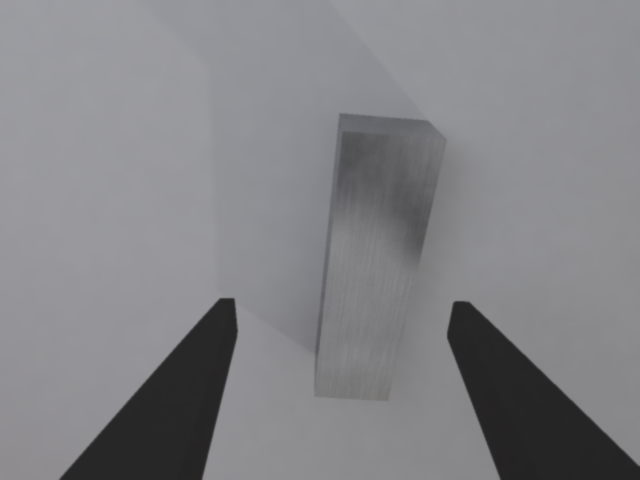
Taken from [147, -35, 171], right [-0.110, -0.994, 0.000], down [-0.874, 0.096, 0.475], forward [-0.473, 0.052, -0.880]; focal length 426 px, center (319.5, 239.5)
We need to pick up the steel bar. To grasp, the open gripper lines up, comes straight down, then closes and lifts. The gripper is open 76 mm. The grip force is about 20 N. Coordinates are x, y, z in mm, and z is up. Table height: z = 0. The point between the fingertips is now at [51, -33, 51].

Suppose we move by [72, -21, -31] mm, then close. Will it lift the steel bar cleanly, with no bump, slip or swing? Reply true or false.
false

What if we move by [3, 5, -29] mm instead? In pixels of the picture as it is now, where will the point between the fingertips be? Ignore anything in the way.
[326, 266]

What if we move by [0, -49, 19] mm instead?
[504, 341]
